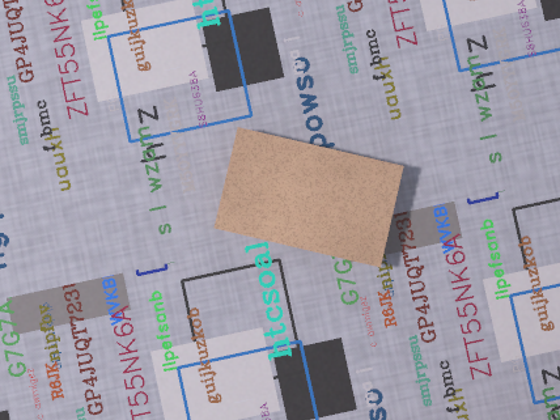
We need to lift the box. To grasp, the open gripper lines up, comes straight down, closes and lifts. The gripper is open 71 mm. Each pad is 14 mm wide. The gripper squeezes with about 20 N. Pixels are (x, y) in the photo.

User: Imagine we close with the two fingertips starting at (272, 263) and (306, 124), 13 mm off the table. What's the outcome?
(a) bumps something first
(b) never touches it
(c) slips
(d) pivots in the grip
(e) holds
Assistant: e
